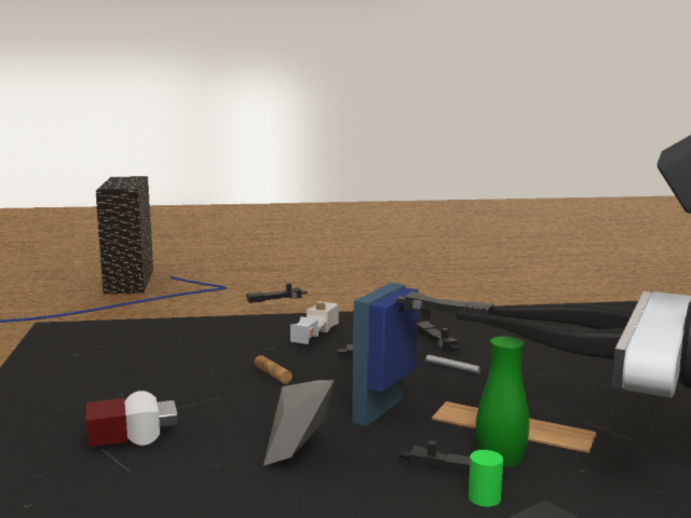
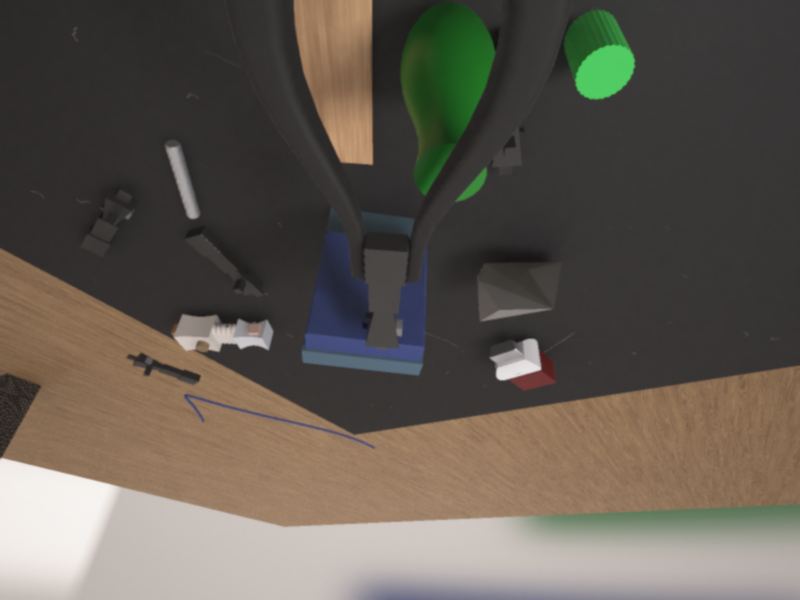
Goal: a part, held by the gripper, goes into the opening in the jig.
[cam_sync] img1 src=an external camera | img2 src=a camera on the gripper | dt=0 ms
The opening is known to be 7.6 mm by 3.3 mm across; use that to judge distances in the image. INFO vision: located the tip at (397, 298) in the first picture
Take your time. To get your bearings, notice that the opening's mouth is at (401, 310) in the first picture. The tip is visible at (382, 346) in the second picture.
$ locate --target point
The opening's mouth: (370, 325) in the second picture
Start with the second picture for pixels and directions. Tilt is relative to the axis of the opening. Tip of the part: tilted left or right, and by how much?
Right by 5°

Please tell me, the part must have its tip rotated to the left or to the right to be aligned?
To the left.

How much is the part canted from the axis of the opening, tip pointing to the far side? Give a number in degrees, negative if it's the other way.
1

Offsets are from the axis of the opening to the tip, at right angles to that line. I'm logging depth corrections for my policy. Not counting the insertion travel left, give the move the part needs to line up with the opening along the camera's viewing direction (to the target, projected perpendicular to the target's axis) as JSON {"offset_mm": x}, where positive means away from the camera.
{"offset_mm": 9.6}

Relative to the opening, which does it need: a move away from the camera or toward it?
away

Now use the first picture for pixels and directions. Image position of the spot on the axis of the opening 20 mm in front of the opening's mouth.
(426, 314)

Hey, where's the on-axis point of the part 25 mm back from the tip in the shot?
(431, 303)

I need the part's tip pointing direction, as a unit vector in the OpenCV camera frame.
[-0.89, -0.11, 0.44]

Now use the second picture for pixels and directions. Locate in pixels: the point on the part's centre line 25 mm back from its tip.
(383, 315)

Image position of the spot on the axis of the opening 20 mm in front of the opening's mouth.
(374, 300)

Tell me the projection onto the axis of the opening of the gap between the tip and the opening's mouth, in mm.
0.4

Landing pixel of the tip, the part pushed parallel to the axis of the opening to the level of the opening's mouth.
(382, 347)

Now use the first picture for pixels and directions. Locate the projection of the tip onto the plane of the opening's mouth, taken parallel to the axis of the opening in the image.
(397, 298)

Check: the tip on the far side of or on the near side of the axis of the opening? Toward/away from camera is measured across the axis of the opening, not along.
Near side

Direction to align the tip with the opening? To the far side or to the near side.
Far side

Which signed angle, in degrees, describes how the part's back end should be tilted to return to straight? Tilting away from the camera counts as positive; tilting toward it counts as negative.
-4°
